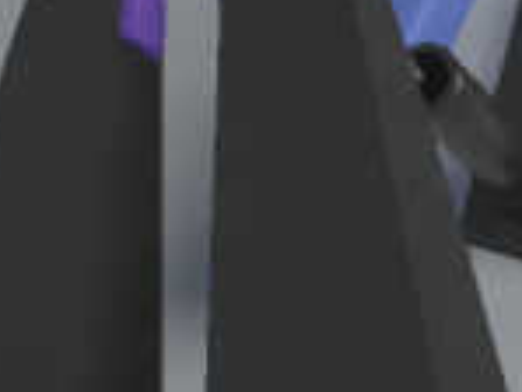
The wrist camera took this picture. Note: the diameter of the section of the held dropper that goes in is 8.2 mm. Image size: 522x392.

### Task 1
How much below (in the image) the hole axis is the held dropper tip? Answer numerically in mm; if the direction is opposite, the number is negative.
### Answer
+2.6
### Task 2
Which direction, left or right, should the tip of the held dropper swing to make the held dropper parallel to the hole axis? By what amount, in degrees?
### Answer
Hard to tell from this view: somewhere between 20.0° left and 14.0° right. I'd look again from closer, or from another side.
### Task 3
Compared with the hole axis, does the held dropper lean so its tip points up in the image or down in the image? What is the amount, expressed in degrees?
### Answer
Can't tell exactly from this view: somewhere between 13.0° up and 21.0° down. A closer look or another angle would help.
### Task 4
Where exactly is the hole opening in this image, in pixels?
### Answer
(423, 77)
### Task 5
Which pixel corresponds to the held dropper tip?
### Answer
(417, 76)
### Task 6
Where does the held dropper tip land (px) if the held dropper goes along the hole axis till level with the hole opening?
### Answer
(432, 91)
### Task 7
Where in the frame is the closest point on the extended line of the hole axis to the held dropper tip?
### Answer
(407, 61)
